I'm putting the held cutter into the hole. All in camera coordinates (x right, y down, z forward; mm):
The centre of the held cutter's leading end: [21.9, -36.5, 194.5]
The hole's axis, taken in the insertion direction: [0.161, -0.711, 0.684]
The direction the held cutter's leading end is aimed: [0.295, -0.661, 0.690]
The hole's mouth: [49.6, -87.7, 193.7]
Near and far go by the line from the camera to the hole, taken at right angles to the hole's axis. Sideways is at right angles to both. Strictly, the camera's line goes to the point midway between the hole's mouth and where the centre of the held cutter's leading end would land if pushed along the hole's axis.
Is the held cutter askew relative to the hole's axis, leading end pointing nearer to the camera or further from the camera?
further

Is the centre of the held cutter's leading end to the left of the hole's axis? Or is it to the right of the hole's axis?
left

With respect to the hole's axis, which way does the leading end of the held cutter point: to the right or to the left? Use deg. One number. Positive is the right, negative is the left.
8

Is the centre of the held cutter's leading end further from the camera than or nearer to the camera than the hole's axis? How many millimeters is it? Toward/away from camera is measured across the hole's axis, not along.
further, 35 mm
